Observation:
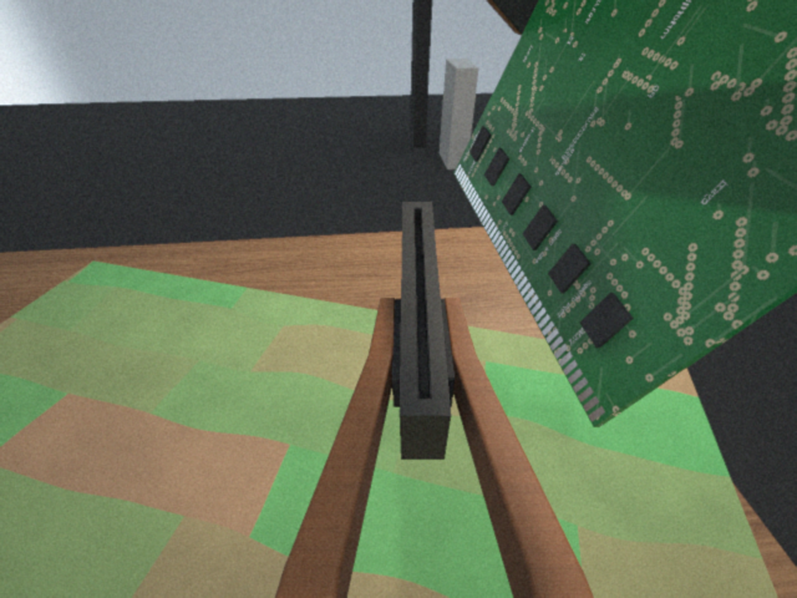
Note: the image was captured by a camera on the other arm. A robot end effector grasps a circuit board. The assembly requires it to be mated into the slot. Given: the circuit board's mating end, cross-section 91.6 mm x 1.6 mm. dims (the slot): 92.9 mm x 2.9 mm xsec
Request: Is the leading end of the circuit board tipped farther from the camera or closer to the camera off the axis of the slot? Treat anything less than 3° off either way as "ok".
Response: closer
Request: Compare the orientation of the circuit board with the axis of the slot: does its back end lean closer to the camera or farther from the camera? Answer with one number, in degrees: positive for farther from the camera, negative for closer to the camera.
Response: 5
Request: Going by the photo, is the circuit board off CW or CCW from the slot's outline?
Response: It's off 12° CCW.
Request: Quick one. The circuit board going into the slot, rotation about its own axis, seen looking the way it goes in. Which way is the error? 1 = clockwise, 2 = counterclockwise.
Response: 2
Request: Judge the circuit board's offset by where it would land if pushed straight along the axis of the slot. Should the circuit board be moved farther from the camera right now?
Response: Yes
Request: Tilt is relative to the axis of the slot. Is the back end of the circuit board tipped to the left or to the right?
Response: right
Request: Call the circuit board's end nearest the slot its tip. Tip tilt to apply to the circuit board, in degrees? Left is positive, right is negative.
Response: -21°
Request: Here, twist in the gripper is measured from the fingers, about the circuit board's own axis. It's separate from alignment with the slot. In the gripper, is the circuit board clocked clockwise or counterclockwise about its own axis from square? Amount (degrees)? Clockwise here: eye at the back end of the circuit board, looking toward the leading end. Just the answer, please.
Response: counterclockwise, 1°
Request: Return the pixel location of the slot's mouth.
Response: [420, 279]
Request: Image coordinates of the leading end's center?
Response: [504, 262]
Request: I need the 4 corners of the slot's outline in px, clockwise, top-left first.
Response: [414, 209], [420, 209], [430, 394], [418, 394]
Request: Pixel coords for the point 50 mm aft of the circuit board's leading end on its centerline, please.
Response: [651, 54]
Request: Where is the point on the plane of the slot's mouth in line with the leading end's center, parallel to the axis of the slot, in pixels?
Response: [490, 324]
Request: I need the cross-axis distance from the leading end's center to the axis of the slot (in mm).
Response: 29.8 mm
